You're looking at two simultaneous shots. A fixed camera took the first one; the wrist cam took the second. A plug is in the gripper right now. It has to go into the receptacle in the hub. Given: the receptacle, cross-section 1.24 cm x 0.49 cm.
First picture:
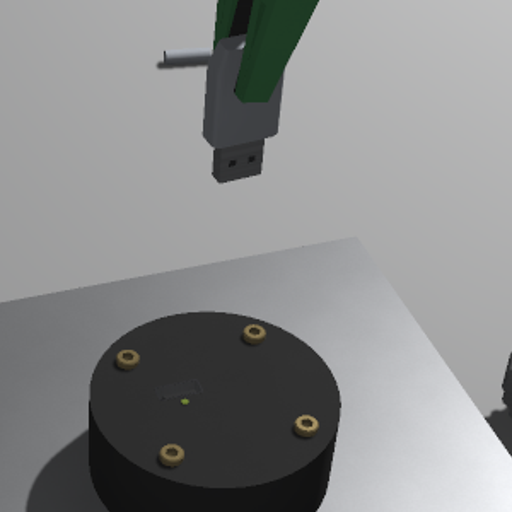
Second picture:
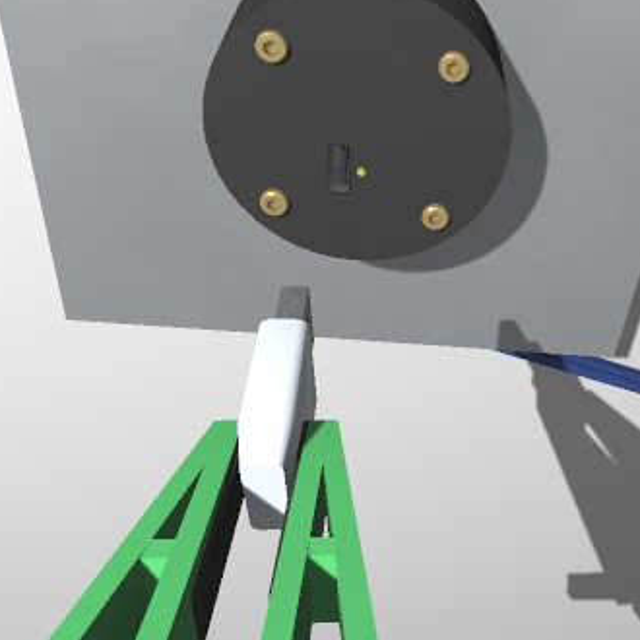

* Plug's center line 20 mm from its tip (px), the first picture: [242, 107]
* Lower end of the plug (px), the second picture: [298, 313]
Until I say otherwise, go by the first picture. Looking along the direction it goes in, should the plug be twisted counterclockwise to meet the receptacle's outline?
No.
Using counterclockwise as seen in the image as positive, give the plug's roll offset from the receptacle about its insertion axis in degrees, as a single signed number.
5
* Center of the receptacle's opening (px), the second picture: [339, 169]
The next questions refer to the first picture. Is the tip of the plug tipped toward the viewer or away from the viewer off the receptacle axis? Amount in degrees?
0°
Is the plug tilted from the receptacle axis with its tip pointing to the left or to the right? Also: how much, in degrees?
0°
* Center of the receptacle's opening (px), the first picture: [178, 389]
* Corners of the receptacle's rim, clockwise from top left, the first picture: [155, 388], [196, 380], [202, 391], [160, 400]
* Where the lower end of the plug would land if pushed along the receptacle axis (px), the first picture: [218, 376]
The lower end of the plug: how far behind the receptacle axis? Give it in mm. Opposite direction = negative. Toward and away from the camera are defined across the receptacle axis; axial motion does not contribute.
7
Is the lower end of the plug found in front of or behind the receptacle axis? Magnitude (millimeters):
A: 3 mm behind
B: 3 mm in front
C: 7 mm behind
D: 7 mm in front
C
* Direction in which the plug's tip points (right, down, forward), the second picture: [-0.06, -0.65, 0.76]
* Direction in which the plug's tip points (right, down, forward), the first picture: [-0.01, 0.74, 0.67]
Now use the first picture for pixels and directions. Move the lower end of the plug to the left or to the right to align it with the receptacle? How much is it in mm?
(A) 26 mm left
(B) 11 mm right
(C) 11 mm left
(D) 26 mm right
C
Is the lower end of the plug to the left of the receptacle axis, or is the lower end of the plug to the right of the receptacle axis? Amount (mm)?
Right, 11 mm
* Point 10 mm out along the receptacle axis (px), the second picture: [336, 191]
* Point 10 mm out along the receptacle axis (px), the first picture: [180, 364]
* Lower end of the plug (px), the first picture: [236, 174]
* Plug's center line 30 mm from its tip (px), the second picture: [274, 448]
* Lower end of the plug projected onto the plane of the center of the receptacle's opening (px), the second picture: [331, 119]
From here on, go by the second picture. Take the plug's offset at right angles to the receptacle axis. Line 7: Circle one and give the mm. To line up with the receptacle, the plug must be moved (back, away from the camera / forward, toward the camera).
Back, away from the camera, 13 mm
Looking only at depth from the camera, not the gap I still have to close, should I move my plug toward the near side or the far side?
Toward the far side.
